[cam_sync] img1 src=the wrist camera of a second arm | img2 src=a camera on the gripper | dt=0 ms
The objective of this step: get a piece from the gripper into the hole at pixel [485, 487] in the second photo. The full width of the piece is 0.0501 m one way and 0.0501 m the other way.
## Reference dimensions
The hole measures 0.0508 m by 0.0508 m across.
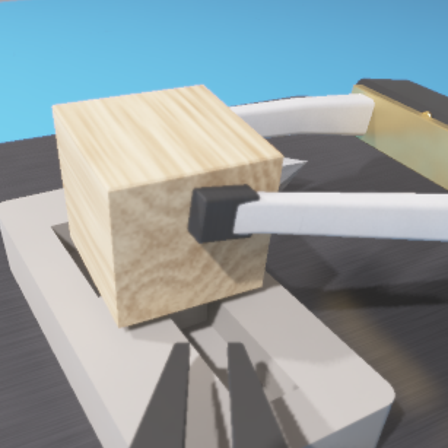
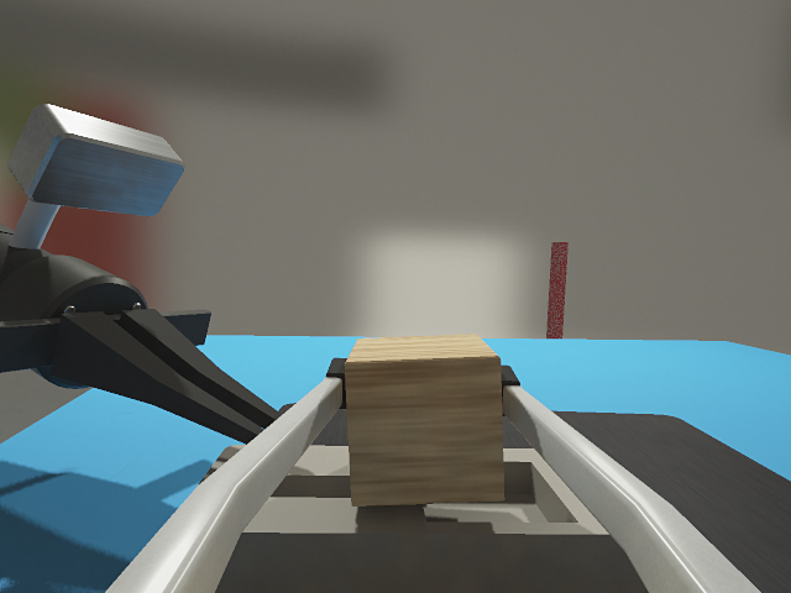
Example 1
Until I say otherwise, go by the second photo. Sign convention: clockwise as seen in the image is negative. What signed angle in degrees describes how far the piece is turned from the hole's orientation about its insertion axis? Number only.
-4

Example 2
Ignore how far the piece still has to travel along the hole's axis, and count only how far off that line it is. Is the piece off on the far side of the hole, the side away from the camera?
No

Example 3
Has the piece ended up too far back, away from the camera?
No

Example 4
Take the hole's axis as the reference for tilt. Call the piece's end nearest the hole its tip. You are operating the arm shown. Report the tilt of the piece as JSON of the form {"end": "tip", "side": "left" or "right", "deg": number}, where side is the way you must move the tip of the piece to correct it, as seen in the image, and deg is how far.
{"end": "tip", "side": "left", "deg": 4}

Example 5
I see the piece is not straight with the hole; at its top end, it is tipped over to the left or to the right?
It is tipped to the left.

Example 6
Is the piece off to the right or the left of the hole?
It's off to the left.
